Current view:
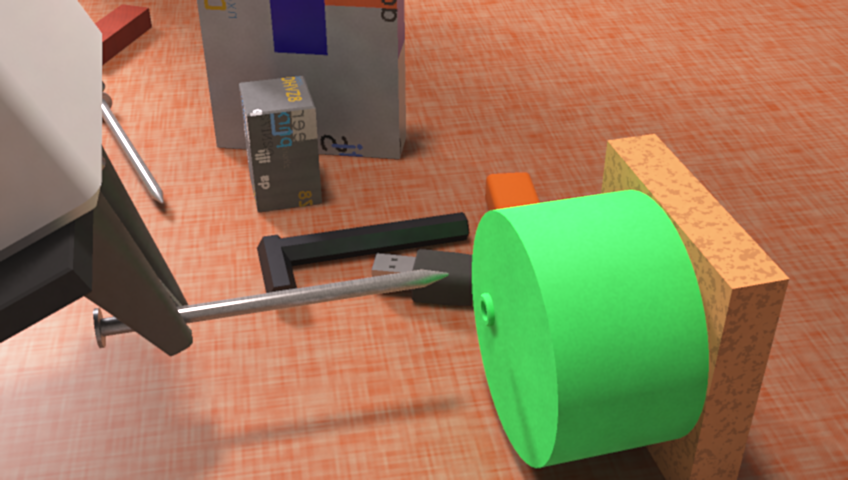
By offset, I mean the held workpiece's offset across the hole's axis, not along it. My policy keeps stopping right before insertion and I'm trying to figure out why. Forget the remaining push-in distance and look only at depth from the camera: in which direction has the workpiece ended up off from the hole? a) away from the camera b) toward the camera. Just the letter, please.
b
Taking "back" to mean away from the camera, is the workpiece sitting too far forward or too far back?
too far forward
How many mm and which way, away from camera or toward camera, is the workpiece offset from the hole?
1 mm toward the camera.
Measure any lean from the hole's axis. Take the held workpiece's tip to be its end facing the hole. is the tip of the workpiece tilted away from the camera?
no
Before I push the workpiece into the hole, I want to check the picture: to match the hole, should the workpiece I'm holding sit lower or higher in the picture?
lower
